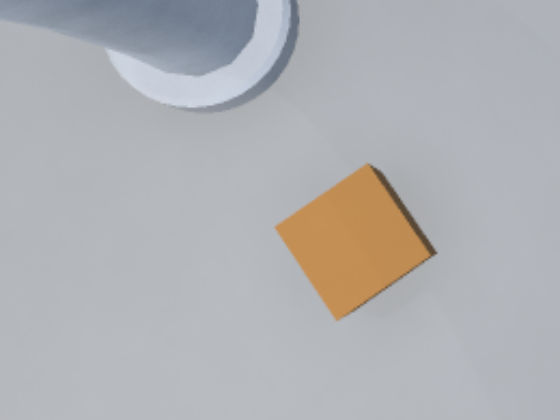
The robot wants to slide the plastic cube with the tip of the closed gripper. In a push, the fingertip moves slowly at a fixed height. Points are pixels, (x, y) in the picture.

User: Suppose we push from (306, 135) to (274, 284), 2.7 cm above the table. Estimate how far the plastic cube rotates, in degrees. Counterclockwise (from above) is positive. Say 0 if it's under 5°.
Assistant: 36
